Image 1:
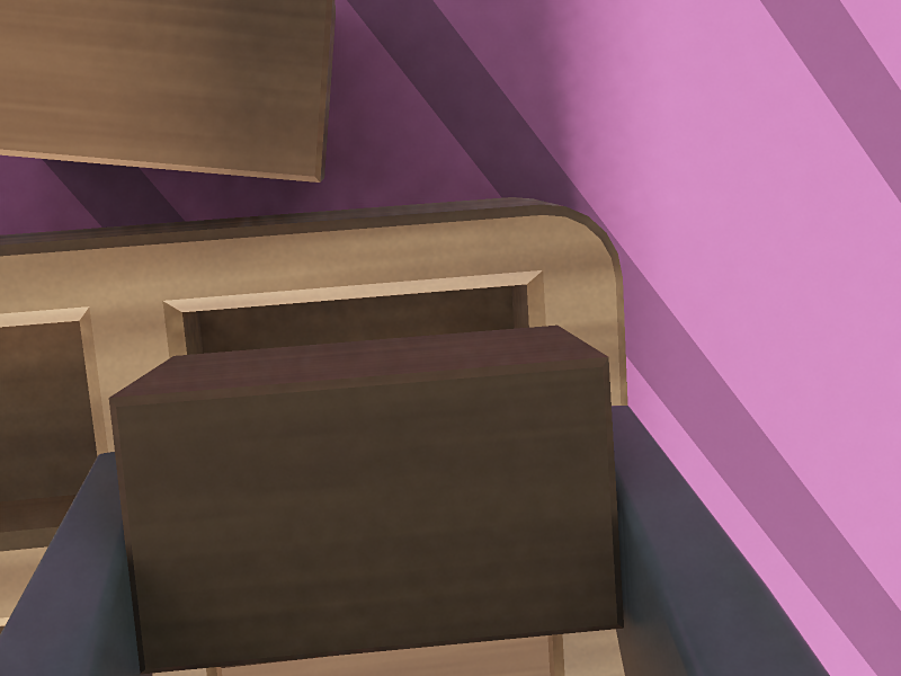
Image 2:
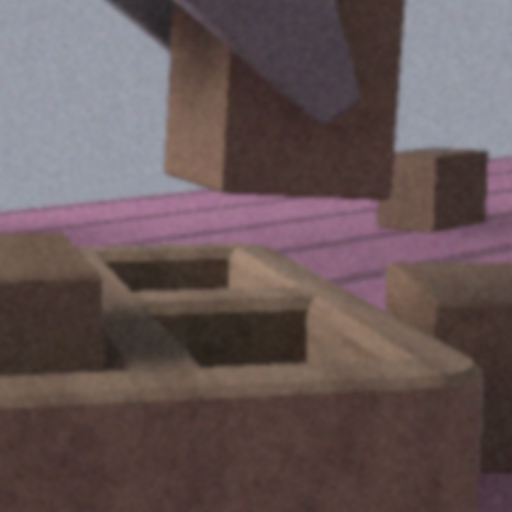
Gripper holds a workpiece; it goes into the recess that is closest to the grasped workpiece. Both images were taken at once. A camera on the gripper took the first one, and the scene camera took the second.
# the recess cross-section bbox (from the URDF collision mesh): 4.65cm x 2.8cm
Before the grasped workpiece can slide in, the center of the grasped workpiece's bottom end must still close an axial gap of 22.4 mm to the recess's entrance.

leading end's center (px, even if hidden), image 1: (376, 446)
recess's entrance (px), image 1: (365, 402)
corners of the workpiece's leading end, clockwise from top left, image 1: (181, 360), (550, 331), (563, 529), (202, 561)
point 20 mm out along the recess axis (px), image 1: (368, 441)
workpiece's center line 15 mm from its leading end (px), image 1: (375, 478)
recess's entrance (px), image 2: (264, 327)
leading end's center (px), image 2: (267, 187)
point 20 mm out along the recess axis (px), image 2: (266, 201)
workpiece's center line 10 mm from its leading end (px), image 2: (271, 122)
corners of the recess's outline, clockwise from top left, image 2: (152, 303), (308, 298), (400, 356), (210, 364)
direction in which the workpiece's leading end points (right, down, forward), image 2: [-0.05, 0.99, 0.10]
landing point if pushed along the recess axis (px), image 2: (265, 328)
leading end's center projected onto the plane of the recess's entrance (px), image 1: (371, 402)
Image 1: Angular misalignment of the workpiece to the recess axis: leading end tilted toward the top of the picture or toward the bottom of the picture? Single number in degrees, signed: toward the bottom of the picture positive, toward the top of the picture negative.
3
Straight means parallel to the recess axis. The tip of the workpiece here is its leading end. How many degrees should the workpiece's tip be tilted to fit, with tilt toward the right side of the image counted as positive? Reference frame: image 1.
-2°
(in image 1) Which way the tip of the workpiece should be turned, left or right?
It should be turned to the left.
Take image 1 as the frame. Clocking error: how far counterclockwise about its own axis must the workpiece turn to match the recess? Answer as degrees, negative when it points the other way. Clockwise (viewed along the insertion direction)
0
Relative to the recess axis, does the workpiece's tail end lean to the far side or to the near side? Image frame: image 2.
far side
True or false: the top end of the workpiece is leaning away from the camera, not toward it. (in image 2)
True
